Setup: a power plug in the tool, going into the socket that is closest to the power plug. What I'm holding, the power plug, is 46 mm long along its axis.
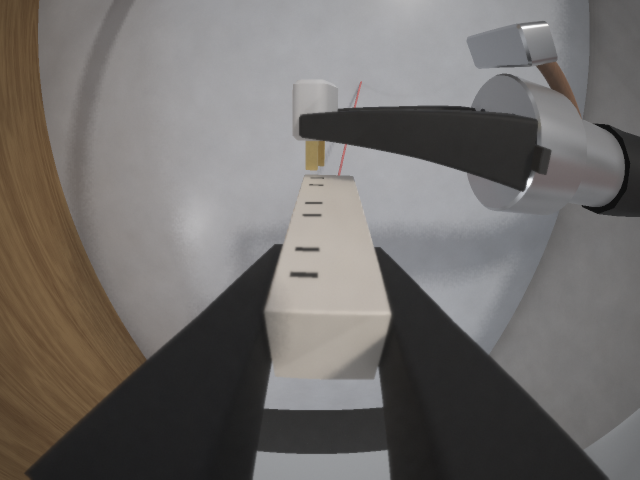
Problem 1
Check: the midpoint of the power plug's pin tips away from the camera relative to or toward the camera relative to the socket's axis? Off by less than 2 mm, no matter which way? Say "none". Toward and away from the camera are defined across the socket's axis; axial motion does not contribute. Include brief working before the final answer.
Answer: Tip at (315, 168), socket at (316, 181)
Gap along the axis ≈ 4.8 mm
Pushed straight in, it lands at (315, 176)
Its miss has a component of 4.8 px away from the camera
Scale that way ≈ 0.52 px/mm
Offset = 4.8 / 0.52 = 9.2 mm
Final answer: away

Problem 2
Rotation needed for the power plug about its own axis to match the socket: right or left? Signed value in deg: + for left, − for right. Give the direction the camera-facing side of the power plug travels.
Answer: -15

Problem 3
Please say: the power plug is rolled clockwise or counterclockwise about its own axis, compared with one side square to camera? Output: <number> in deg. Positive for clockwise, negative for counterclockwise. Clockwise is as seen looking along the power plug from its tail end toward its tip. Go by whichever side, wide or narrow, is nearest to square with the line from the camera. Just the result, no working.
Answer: 18

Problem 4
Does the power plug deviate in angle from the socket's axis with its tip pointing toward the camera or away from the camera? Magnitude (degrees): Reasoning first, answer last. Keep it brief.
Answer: If it were straight, the power plug would be seen about 76° from end-on
It's seen about 79° from end-on
Its tail end leans 79 - 76 = 3° away from the camera, so its tip points toward the camera
Final answer: 3° toward

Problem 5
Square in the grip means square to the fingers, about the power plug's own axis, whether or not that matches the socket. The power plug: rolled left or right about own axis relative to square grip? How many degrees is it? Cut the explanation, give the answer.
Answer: 15° left
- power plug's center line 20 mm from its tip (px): (315, 131)
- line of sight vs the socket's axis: 73°
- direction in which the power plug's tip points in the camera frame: [-0.02, 0.90, 0.44]
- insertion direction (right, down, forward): [-0.02, 0.88, 0.48]
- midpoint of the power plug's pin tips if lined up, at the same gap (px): (316, 172)
